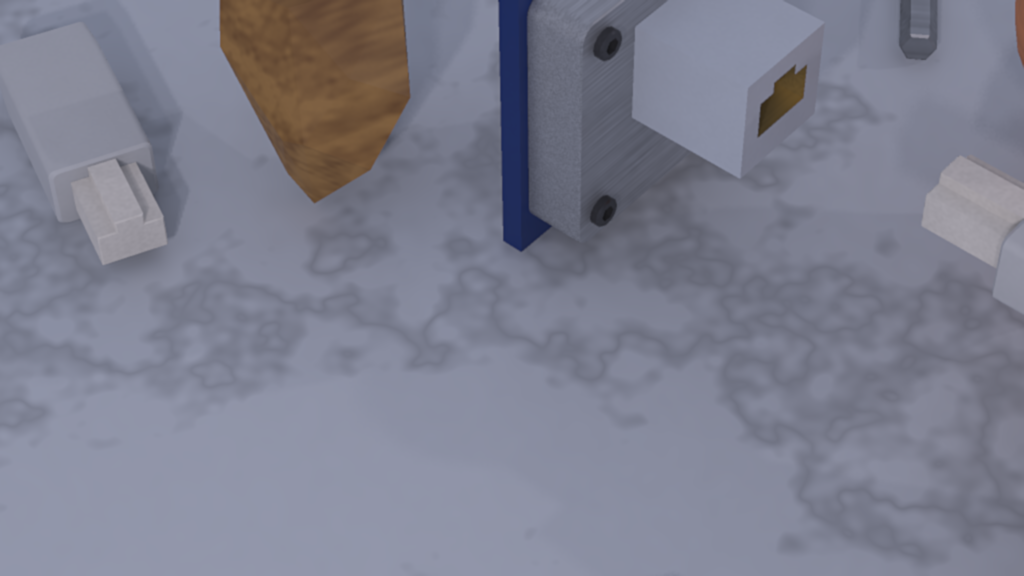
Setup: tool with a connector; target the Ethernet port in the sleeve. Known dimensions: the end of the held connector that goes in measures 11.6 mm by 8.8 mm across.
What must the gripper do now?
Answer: It's lined up and straight, so push it straight in.
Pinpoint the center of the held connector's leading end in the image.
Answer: (944,189)
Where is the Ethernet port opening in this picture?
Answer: (782,101)
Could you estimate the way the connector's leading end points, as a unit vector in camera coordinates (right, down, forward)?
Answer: [-0.75, -0.48, 0.46]
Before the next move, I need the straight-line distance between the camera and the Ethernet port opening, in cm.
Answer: 36.9 cm
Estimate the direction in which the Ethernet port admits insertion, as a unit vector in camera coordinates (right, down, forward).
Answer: [-0.75, -0.47, 0.45]
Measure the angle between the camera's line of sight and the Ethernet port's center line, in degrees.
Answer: 66.5
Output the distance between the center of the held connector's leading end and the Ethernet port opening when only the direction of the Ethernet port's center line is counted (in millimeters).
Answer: 30
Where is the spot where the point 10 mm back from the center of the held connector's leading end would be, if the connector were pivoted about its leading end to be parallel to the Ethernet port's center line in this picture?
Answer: (1000,219)
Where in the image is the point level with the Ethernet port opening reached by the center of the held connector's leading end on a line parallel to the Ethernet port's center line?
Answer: (782,101)
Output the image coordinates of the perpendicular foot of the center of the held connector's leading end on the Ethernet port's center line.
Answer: (944,189)
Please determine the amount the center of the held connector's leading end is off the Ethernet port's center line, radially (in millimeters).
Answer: 0
